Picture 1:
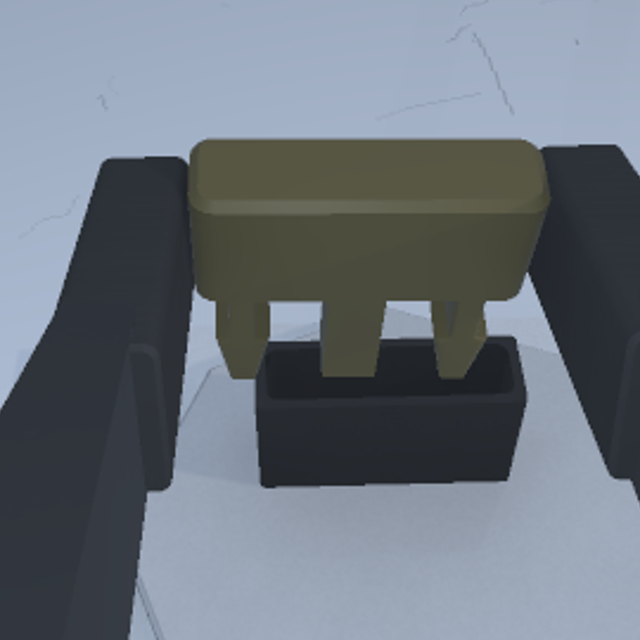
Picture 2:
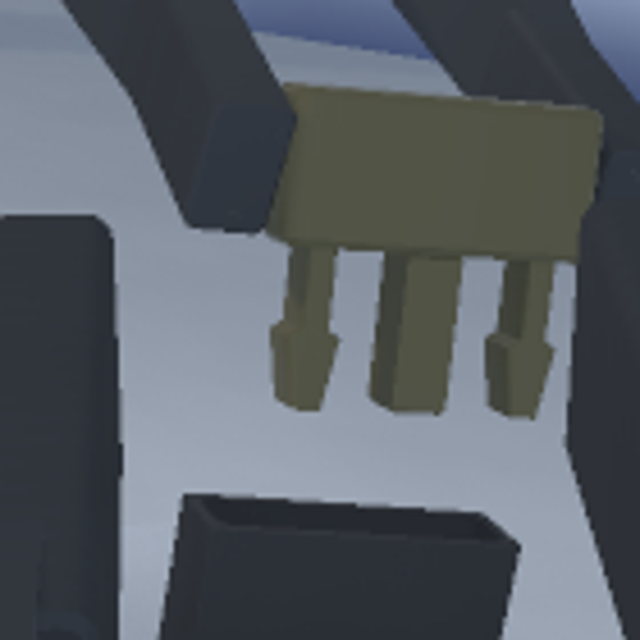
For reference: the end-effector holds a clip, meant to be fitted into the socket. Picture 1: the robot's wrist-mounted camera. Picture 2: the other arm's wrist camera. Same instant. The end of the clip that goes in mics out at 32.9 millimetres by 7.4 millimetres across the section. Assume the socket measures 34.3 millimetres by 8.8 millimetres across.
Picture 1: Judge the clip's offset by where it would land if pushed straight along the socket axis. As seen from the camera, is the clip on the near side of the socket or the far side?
near
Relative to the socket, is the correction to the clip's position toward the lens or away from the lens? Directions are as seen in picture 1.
Away from the lens
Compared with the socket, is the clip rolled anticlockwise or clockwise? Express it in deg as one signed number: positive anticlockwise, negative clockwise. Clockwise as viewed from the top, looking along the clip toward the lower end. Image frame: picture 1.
0
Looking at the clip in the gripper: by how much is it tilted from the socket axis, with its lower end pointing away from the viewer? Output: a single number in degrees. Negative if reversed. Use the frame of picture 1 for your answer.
6
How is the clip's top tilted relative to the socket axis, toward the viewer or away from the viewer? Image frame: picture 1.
toward
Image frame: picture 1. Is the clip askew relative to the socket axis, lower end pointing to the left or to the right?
left
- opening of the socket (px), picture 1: [388, 371]
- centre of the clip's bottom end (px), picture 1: [346, 354]
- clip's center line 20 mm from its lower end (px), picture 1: [358, 259]
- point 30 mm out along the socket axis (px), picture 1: [401, 216]
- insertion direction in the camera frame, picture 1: [0.02, 0.67, 0.75]
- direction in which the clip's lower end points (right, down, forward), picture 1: [-0.02, 0.59, 0.81]
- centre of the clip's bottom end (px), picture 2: [405, 408]
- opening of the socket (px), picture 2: [352, 519]
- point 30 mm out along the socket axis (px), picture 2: [403, 259]
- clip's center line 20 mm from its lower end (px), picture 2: [426, 233]
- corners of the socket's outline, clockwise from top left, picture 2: [196, 497], [476, 515], [507, 542], [219, 524]
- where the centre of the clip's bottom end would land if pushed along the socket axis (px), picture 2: [386, 505]
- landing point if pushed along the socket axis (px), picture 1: [344, 408]
